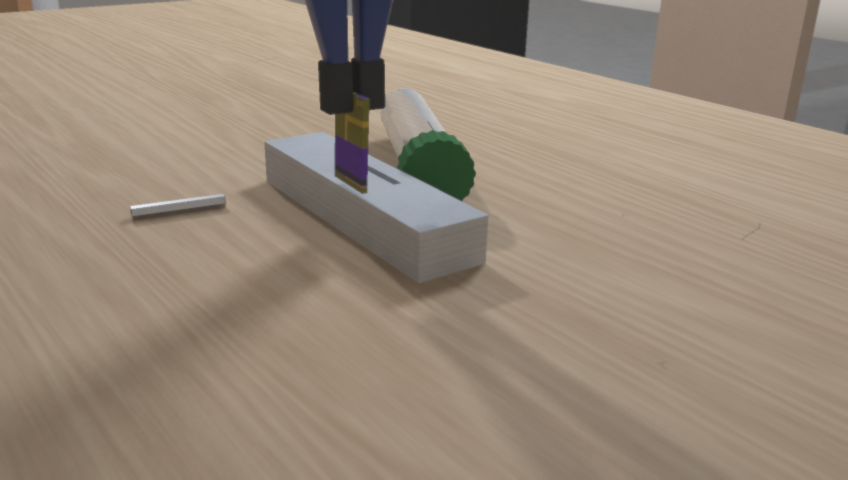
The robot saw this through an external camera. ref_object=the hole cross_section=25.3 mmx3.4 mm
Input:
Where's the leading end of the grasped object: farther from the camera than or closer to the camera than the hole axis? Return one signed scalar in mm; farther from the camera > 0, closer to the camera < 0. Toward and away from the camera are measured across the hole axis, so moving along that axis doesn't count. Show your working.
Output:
Lower end at (350, 184), hole at (379, 174)
Gap along the axis ≈ 2.7 mm
Pushed straight in, it lands at (350, 191)
Its miss has a component of 17.8 px closer to the camera
Scale that way ≈ 0.94 px/mm
Offset = 17.8 / 0.94 = 18.9 mm
So: -18.9

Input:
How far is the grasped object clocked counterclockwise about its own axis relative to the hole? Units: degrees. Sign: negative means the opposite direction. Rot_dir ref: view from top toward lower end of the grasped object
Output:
-7

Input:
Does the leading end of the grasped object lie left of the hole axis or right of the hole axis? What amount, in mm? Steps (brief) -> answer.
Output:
Lower end at (350, 184), hole at (379, 174)
Gap along the axis ≈ 2.7 mm
Pushed straight in, it lands at (350, 191)
Its miss has a component of 28.8 px left
Scale that way ≈ 2.78 px/mm
Offset = 28.8 / 2.78 = 10.4 mm
So: Left, 10.4 mm

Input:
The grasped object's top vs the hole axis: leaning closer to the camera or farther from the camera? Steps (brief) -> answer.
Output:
If it were straight, the grasped object would be seen about 70° from end-on
It's seen about 75° from end-on
Its top leans 75 - 70 = 5° farther from the camera, so its lower end points closer to the camera
So: Farther
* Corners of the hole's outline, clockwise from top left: (357, 165), (365, 164), (401, 183), (393, 184)
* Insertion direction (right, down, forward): [-0.02, 0.92, 0.40]
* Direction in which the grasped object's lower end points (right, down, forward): [-0.05, 0.94, 0.33]
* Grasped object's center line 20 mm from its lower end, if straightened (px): (349, 129)
